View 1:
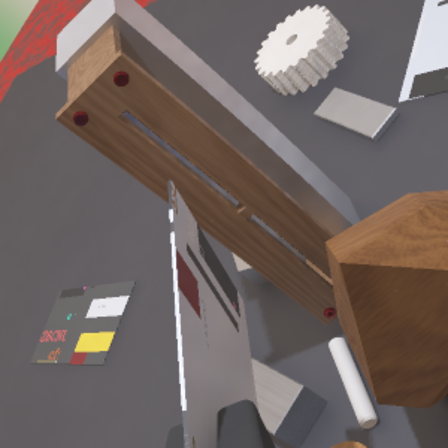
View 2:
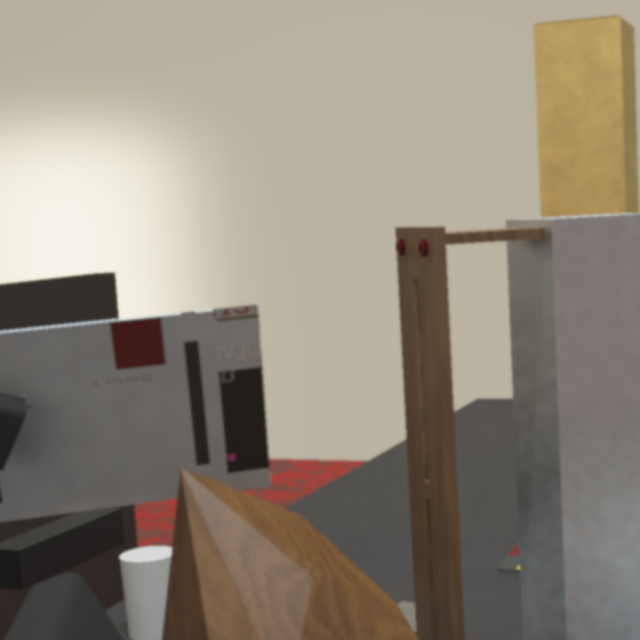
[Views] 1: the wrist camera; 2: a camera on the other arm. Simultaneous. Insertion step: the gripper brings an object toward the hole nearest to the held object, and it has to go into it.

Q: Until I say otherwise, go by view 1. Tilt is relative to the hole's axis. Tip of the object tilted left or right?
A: Right

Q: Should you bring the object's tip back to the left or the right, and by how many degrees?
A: The left, 5°

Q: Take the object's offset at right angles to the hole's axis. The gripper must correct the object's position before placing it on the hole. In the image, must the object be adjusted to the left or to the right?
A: To the left

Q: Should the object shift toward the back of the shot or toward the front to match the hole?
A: Toward the back

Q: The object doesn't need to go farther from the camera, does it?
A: Yes, it does.

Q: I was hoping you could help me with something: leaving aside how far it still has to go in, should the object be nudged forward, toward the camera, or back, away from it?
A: back

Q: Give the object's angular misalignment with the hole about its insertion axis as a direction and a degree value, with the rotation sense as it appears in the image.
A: clockwise 20 deg

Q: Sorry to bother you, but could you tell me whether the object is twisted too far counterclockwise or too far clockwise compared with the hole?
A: Clockwise

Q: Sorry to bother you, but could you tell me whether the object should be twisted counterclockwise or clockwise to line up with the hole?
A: Counterclockwise

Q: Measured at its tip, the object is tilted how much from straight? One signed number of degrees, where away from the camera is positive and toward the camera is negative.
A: -6°

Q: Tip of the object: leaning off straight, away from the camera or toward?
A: Toward
